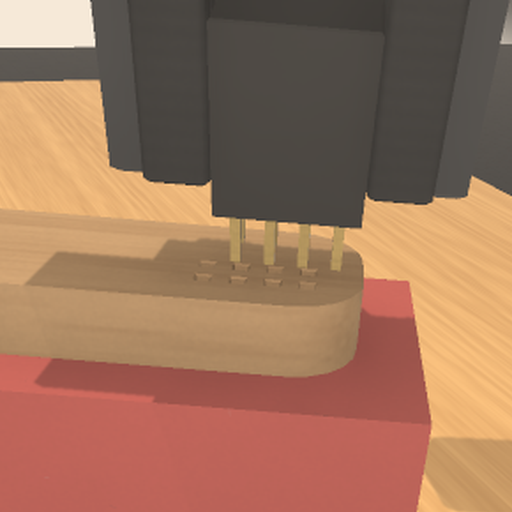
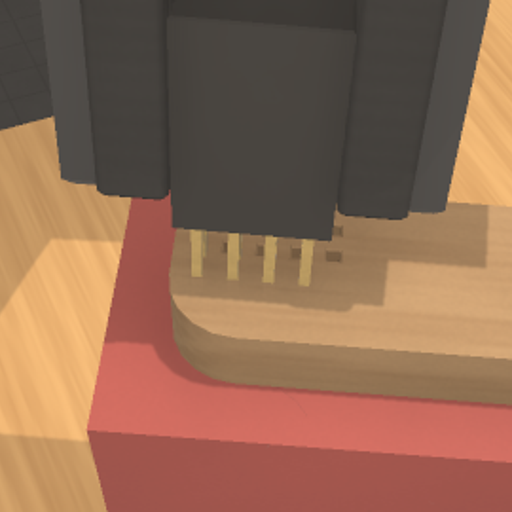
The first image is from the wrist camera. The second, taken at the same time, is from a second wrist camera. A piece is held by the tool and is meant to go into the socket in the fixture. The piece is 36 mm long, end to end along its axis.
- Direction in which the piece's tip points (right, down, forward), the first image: [-0.06, 0.69, 0.72]
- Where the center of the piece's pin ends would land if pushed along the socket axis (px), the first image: (286, 259)
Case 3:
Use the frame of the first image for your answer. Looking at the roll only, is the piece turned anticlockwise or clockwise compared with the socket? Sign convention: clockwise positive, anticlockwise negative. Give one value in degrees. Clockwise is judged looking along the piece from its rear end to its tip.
1
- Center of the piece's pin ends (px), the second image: (252, 267)
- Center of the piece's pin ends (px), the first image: (287, 253)
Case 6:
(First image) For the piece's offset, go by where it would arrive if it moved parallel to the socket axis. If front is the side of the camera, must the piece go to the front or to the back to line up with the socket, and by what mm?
To the front, 6.8 mm.
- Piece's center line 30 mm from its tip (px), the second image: (262, 60)
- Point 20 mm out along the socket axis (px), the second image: (290, 130)
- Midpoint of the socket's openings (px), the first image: (256, 274)
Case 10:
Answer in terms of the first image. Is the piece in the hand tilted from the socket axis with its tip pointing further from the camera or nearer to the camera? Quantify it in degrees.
Further, 14°
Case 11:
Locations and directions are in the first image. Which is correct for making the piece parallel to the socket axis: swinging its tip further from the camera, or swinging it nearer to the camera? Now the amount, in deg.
Nearer, 14°
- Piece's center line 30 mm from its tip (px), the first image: (296, 59)
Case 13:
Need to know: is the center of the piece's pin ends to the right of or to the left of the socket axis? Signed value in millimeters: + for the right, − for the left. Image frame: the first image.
4.4
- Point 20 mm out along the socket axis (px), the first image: (262, 136)
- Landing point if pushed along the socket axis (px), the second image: (251, 272)
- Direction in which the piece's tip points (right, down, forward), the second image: [-0.06, 0.69, 0.72]
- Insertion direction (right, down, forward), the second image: [-0.04, 0.50, 0.86]
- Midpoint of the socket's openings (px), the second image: (282, 238)
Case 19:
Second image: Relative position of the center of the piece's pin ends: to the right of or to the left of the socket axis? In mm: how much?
Left, 4.3 mm
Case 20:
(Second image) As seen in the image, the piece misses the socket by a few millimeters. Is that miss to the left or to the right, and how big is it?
To the left, 4.3 mm
